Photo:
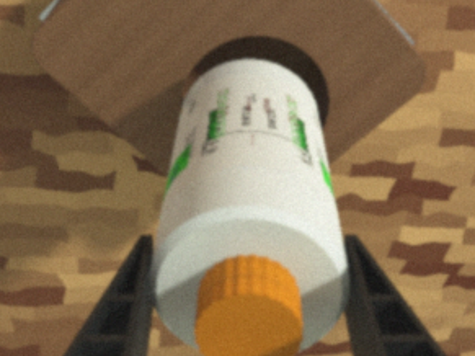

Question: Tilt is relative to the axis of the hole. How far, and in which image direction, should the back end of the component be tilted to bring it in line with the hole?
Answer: 3.9° to the right

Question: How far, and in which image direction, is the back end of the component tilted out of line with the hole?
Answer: 3.9° to the left

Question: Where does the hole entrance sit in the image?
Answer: (255,105)

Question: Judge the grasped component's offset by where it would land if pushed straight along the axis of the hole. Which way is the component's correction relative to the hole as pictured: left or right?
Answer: Right

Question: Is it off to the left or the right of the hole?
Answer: left

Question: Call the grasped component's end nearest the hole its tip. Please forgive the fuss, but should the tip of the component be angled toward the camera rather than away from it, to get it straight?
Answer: No

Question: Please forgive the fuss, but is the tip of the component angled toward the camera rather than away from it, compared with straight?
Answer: Yes

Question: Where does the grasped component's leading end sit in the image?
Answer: (249,119)

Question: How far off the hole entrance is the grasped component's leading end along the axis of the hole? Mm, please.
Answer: 8.1 mm

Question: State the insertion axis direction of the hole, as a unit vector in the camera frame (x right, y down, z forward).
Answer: [-0.03, -0.35, 0.94]

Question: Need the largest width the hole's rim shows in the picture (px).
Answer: 149 px

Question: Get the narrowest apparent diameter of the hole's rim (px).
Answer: 134 px

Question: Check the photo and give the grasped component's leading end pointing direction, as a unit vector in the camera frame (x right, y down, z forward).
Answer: [0.03, -0.40, 0.92]

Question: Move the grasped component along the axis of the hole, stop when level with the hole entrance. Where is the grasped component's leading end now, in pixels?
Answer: (247,109)
